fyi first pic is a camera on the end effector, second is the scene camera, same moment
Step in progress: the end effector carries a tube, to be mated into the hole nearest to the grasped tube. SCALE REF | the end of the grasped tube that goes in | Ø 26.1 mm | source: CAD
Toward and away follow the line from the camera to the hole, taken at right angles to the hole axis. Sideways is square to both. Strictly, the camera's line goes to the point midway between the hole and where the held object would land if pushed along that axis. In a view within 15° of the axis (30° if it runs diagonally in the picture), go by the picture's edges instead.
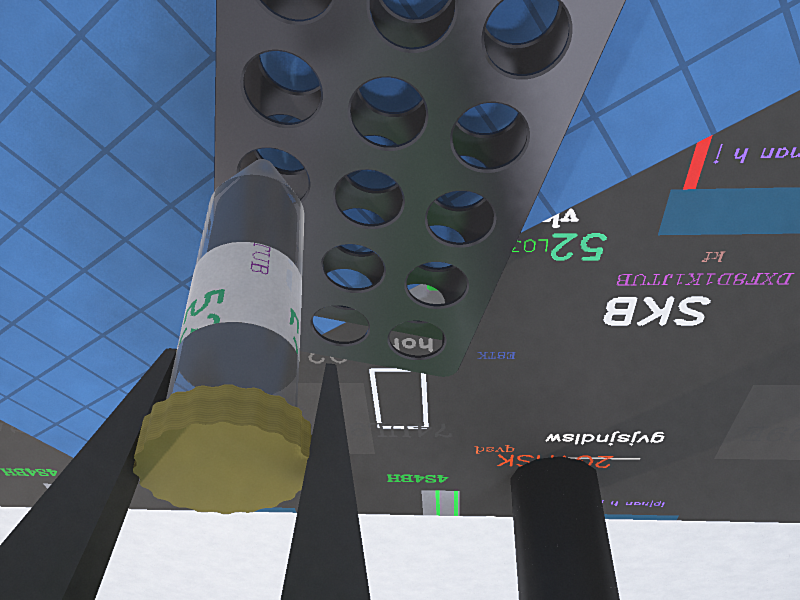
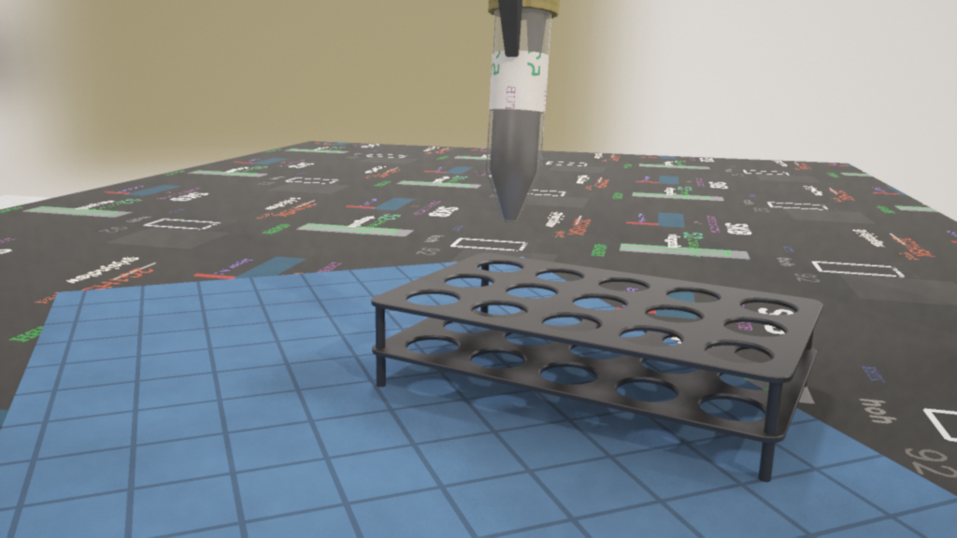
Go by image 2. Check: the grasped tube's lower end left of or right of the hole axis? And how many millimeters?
Right, 4 mm
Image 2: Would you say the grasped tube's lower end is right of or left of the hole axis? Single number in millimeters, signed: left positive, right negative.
-4
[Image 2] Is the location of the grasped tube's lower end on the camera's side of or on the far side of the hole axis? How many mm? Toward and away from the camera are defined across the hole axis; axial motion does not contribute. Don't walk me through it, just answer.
Far side, 1 mm
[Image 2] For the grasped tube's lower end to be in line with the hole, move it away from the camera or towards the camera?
Towards
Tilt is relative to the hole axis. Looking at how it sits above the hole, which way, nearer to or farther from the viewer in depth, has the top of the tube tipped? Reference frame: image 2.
Away from the viewer
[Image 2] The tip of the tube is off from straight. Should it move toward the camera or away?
away
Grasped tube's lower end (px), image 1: (263, 168)
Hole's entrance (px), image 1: (281, 90)
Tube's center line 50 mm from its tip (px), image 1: (249, 278)
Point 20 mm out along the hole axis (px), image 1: (270, 119)
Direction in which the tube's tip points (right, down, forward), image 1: [-0.09, -0.70, 0.70]
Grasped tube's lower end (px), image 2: (510, 221)
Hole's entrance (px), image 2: (499, 308)
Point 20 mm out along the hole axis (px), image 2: (500, 269)
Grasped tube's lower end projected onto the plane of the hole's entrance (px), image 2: (507, 308)
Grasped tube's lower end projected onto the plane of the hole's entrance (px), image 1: (288, 101)
